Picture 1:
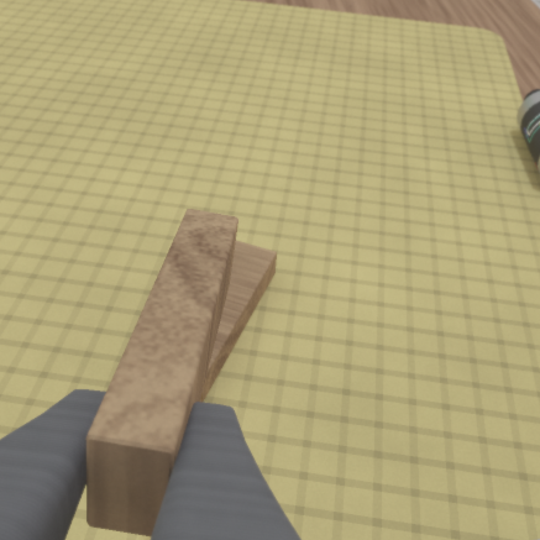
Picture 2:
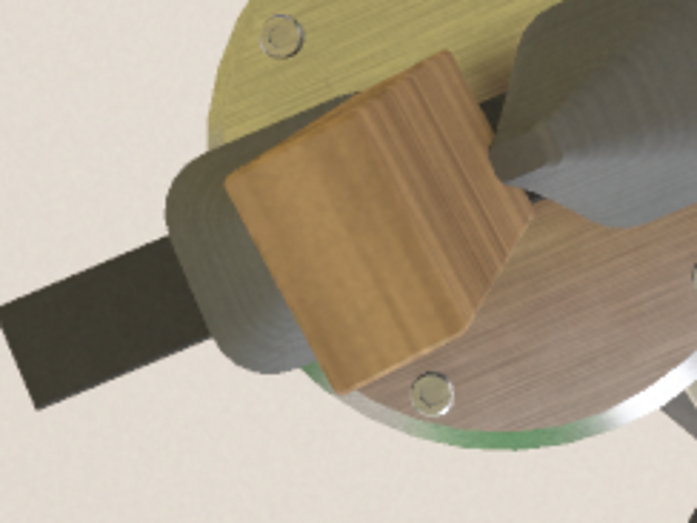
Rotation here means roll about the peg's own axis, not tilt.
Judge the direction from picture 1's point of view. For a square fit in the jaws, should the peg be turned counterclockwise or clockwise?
Counterclockwise
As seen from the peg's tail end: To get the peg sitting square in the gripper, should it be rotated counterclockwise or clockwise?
Counterclockwise
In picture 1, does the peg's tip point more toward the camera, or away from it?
Away
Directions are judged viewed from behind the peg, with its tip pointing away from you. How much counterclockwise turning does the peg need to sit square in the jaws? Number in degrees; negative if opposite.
5
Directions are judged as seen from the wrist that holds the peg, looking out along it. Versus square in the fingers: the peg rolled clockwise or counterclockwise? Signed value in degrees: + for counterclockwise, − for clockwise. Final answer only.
-5
